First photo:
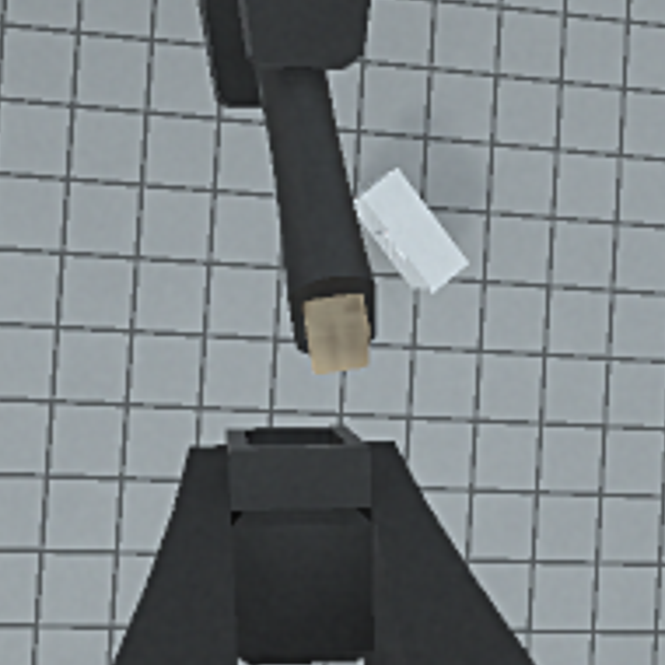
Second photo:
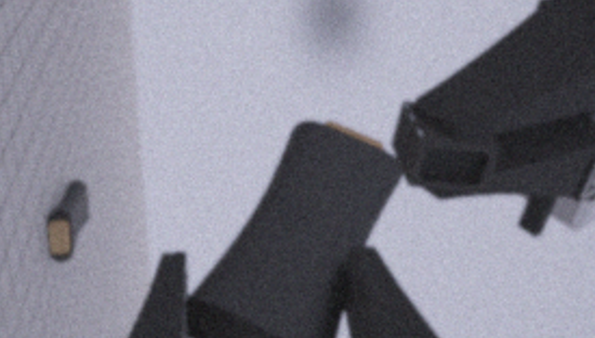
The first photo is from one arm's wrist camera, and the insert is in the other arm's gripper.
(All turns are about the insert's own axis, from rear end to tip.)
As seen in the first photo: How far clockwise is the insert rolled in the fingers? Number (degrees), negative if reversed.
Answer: -12.9
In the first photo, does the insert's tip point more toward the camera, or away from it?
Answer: toward
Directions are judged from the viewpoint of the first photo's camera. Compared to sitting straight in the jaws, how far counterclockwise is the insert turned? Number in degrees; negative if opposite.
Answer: +12.9
